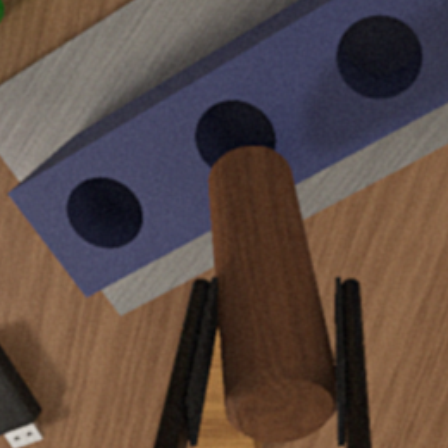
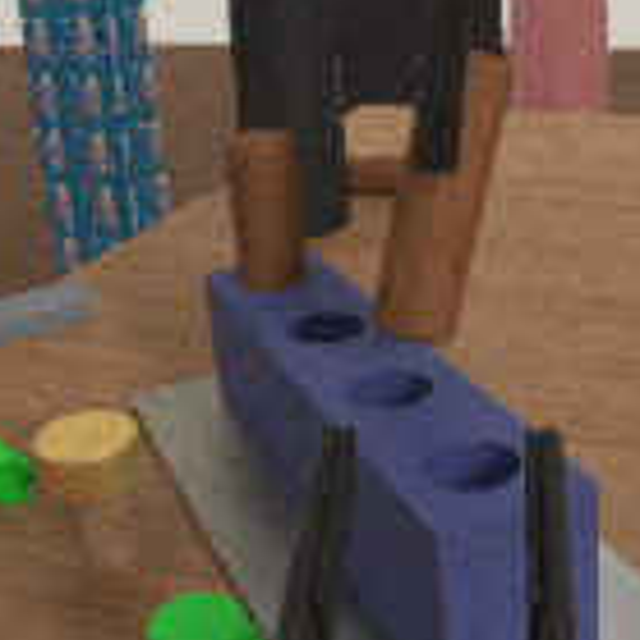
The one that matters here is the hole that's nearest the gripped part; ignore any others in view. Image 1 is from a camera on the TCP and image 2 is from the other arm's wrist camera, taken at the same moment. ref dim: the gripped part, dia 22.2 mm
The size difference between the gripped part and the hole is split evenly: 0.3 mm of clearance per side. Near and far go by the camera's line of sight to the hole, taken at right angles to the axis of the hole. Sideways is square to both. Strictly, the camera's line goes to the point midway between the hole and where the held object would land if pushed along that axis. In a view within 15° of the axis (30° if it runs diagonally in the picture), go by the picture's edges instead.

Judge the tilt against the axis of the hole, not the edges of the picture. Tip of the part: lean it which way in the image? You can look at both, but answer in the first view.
Right

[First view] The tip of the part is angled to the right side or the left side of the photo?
It is angled to the left side.

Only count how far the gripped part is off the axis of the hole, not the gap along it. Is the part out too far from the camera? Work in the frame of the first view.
Yes

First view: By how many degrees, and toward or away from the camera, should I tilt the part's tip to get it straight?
7 degrees, away from the camera.

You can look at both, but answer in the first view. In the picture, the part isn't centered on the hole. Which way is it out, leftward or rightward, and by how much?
Rightward, 8 mm

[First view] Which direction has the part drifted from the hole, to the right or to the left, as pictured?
It has drifted to the right.
